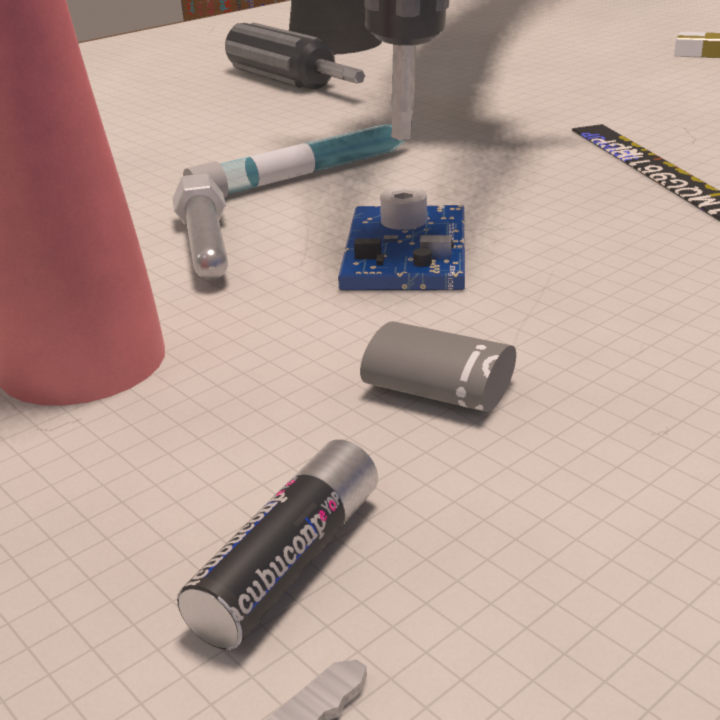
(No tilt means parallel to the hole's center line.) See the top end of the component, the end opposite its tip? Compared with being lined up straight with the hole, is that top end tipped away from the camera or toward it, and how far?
Toward the camera, 8.4 degrees.
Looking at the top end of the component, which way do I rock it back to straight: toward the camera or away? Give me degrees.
Away from the camera, 8.4°
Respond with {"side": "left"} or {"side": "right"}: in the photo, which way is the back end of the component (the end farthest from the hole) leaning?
{"side": "right"}
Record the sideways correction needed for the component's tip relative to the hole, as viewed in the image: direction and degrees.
Right, 3.1°
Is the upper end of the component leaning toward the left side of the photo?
No
